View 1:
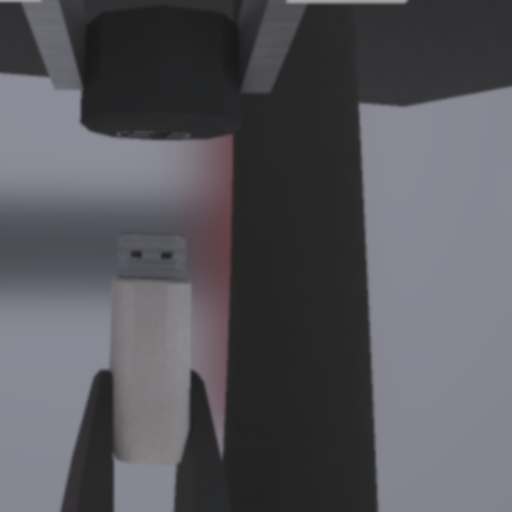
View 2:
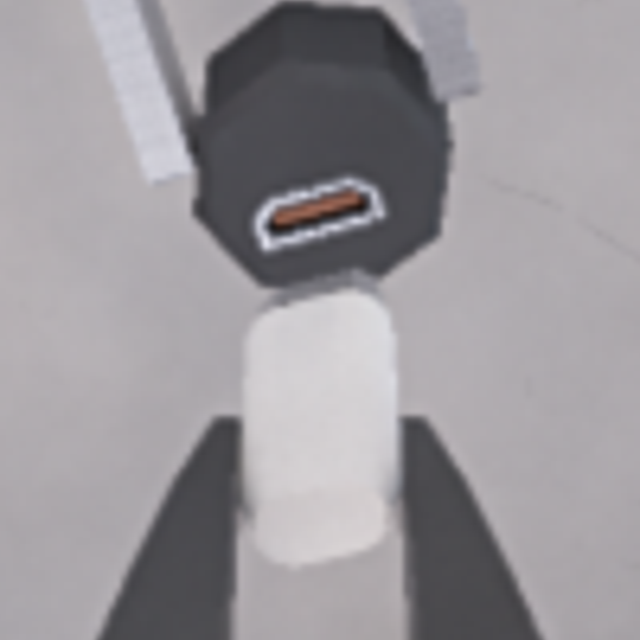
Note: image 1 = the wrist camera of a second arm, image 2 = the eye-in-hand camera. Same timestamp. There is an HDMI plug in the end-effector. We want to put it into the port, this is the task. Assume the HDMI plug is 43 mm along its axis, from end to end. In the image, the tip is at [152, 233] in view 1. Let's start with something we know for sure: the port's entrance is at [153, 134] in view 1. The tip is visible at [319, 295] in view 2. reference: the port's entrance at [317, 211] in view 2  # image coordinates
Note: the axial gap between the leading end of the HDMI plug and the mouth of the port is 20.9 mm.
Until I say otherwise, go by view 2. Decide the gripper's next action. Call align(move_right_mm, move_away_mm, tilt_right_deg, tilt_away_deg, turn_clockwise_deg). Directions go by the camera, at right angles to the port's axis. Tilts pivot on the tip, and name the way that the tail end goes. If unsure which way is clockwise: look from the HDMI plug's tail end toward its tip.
align(-0.1, 0.0, 0, 0, 0)
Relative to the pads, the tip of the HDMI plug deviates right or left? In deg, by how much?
0°
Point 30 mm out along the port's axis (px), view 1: [151, 278]
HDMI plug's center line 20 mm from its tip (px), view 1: [150, 333]
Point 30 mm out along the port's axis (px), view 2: [319, 336]
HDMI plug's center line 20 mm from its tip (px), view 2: [319, 390]
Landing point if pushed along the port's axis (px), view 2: [317, 211]
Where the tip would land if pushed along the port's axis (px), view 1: [153, 134]
